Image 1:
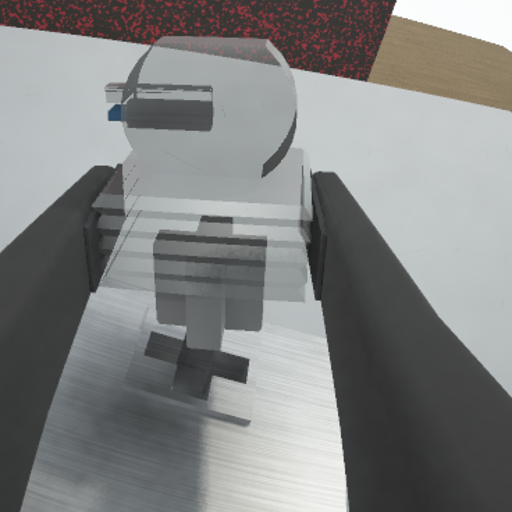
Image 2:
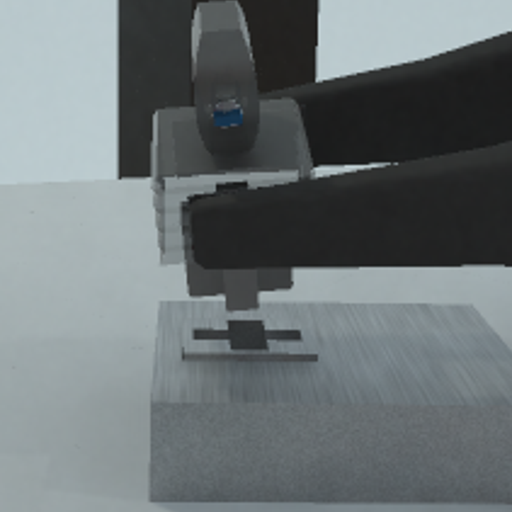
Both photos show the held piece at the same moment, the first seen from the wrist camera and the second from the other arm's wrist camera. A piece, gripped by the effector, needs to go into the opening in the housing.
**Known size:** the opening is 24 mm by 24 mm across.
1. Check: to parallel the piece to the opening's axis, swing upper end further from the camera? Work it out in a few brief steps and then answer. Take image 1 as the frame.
If it were straight, the piece would be seen about 48° from end-on
It's seen about 54° from end-on
Its upper end leans 54 - 48 = 6° further from the camera, so its bottom points nearer to the camera
=> No

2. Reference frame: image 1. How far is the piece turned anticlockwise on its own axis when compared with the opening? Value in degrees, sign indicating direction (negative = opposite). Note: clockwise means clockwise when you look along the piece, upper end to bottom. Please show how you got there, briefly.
Across its bottom, its midline runs from (162,315) to (259,322)
Matched to the opening, that would run from (162,315) to (259,322)
So it's rolled about 0°
=> 0

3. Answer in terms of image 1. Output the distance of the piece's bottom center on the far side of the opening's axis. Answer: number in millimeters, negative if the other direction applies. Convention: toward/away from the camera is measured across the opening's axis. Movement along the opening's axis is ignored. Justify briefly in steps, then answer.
Image 1: bottom at (210,319), opening at (197,357)
Image 2: bottom at (240,286), opening at (247,334)
Let g be the gap along the axis, d the offset away from image 1's camera, and s the offset to the right in image 1
s ≈ -0.1 mm
In image 1 it looks 9.0 mm out along the axis: 0.7 g + 0.72 d = 9.0
In image 2 it looks -1.8 mm across the axis (right is positive): -1.0 d + 0.03 s = -1.8
Solving: g = 11.0 mm, d = 1.8 mm
=> 1.8

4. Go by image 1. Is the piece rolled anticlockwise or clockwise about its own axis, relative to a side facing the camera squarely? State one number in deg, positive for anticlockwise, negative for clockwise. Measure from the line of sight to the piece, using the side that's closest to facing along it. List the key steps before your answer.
Across its bottom, its midline runs from (162,315) to (259,322)
Square to the camera, that would run from (161,318) to (259,319)
So it's rolled about 7° clockwise
=> -7

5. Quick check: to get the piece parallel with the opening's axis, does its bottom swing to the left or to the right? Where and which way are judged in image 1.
Left

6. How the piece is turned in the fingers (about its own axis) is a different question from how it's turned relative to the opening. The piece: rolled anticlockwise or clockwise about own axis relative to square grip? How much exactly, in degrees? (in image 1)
Clockwise, 4°
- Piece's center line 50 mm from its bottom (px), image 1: (211,97)
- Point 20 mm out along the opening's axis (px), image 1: (219,295)
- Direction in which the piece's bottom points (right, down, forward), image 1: [-0.02, 0.93, 0.36]
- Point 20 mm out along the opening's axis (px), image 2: (249,246)
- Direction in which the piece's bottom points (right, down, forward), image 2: [0.07, 0.87, 0.49]
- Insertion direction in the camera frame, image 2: [-0.02, 0.97, 0.24]
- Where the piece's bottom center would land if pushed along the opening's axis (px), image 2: (239,334)
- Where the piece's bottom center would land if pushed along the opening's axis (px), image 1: (199,352)
